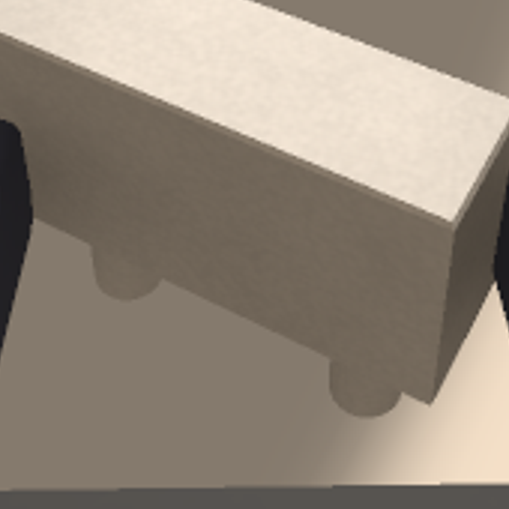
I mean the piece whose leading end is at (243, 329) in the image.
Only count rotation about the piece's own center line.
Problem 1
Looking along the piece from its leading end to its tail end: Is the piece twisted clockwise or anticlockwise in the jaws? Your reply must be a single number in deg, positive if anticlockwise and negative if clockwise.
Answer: 29.8

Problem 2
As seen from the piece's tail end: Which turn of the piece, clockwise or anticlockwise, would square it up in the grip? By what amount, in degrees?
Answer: Anticlockwise, 29.8°

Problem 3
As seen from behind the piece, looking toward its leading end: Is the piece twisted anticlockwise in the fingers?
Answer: No

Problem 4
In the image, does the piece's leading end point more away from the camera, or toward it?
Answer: Away

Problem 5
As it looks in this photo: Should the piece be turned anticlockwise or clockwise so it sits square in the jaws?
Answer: Anticlockwise
